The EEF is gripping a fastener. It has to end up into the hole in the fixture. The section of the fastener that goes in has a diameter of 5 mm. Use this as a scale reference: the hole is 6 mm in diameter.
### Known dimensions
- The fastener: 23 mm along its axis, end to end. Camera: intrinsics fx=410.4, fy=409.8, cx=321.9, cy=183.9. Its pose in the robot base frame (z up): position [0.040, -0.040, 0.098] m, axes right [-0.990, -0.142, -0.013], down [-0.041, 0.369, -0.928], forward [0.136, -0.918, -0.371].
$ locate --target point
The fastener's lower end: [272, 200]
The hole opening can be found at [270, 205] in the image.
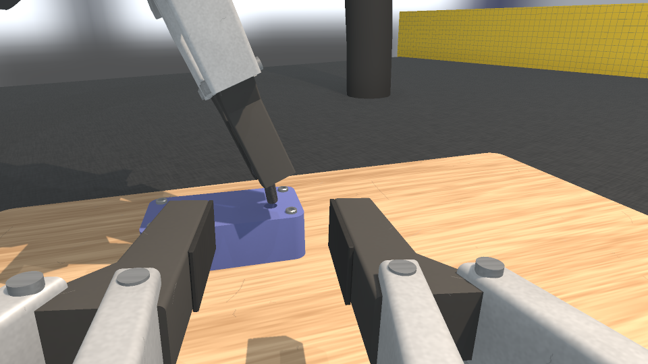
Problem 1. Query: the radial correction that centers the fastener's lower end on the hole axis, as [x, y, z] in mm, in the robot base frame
[1.0, 0.4, 0.0]

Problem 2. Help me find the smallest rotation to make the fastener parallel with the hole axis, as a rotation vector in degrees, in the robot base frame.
[22, 1, 0]

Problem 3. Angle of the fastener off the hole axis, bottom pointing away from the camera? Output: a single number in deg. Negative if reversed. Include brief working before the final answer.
If it were straight, the fastener would be seen about 66° from end-on
It's seen about 45° from end-on
Its back end leans 66 - 45 = 21° closer to the camera, so its bottom points farther from the camera
Answer: 21

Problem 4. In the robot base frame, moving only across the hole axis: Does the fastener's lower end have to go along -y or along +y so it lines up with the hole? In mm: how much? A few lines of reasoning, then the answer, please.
Move right ≈ -1.0 mm, along [-0.96, -0.28, 0.00]
Move farther from the camera ≈ -0.1 mm, along [0.28, -0.96, 0.00]
y: -1.0 × -0.28 + -0.1 × -0.96 = 0.4 mm
Answer: 0.4 mm +y

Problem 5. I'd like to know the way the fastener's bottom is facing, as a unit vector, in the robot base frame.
[0.01, -0.37, -0.93]

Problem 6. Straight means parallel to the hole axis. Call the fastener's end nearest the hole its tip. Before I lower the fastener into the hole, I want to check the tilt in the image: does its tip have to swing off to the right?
No

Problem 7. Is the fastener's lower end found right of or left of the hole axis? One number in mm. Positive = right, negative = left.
1.0

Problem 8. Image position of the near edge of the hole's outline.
[270, 208]

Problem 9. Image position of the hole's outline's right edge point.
[277, 205]

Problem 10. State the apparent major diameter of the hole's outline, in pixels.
13

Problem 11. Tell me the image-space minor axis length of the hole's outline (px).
6

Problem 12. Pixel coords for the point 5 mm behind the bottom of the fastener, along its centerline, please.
[270, 192]

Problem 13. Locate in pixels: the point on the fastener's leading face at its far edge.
[272, 196]

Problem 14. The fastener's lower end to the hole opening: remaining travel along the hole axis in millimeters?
2.6 mm

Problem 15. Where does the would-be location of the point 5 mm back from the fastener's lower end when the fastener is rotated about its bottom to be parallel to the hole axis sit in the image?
[271, 190]

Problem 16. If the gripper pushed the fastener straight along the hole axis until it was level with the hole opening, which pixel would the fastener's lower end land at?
[272, 205]
